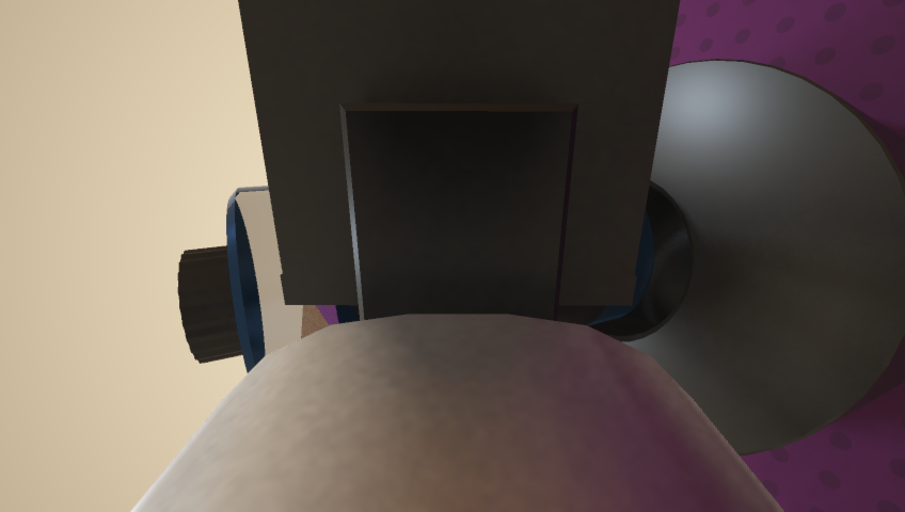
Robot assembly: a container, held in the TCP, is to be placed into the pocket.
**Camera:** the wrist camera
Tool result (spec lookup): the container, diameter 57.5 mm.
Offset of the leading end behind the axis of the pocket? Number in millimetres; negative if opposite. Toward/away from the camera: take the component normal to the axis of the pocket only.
1.5
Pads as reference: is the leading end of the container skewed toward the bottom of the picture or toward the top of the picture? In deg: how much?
0°
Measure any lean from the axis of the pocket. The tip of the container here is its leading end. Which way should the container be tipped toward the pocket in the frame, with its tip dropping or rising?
dropping
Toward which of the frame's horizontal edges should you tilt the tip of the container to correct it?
Toward the bottom edge
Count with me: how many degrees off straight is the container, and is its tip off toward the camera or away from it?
8 degrees, toward the camera.
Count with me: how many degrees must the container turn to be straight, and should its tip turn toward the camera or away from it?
8 degrees, away from the camera.
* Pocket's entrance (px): (608, 257)
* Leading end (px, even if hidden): (593, 243)
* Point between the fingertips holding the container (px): (458, 249)
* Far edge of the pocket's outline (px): (552, 254)
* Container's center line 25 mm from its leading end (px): (537, 251)
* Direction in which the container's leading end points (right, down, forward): [0.92, -0.14, 0.38]
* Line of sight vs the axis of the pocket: 38°
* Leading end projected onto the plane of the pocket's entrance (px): (605, 243)
